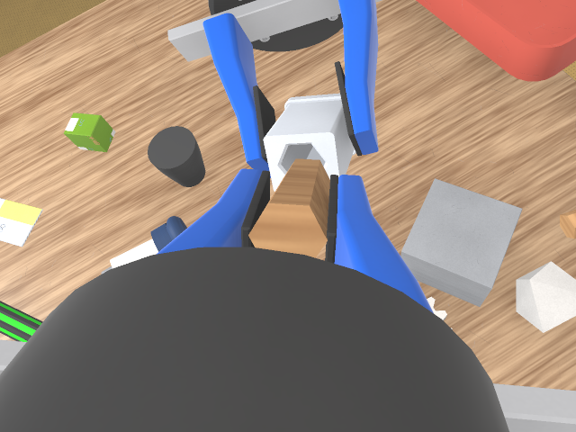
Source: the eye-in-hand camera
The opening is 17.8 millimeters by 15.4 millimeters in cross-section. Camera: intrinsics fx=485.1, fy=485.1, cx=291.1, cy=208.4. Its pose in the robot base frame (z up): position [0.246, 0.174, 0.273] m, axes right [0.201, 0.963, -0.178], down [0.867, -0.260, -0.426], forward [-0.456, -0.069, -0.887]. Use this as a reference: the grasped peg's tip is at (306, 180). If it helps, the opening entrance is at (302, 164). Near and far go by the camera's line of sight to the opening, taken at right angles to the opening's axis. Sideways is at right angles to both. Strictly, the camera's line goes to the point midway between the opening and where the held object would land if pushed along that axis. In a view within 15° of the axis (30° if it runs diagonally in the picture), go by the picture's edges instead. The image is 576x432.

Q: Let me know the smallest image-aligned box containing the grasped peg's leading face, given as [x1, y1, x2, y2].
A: [284, 158, 329, 200]

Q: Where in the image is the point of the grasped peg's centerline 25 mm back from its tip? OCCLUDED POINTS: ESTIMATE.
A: (302, 194)

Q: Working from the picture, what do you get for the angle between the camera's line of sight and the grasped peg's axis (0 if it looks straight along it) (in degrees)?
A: 11

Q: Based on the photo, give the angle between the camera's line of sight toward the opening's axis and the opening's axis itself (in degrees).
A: 30

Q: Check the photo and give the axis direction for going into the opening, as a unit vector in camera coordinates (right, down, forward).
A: [0.25, -0.51, 0.82]

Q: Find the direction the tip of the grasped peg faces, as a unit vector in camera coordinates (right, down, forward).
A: [0.09, -0.23, 0.97]

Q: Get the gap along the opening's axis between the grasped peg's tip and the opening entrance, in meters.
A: 0.011

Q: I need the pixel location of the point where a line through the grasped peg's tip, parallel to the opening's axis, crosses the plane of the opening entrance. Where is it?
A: (313, 167)

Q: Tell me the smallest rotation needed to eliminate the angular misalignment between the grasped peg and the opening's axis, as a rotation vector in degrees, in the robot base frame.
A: [12, 15, -8]

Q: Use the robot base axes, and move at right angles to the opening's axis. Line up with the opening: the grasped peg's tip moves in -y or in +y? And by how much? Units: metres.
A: 0.004 m -y

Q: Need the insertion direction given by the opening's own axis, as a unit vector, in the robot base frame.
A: [-0.77, 0.31, -0.55]

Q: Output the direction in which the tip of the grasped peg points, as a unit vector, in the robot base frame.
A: [-0.63, 0.08, -0.77]

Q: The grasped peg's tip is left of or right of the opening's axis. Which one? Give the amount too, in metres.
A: 0.004 m right

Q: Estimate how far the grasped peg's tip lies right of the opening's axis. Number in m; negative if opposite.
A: 0.004

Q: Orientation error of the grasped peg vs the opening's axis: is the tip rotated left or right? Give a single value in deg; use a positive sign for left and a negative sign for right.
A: 1

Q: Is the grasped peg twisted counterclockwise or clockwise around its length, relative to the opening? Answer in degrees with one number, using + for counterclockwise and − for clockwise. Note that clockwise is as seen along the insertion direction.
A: -9

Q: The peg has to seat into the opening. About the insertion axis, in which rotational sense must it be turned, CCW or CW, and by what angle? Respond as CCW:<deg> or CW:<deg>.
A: CCW:9

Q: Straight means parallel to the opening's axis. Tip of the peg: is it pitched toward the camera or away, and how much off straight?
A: Away, 20°

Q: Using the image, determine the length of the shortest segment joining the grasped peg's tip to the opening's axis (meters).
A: 0.004
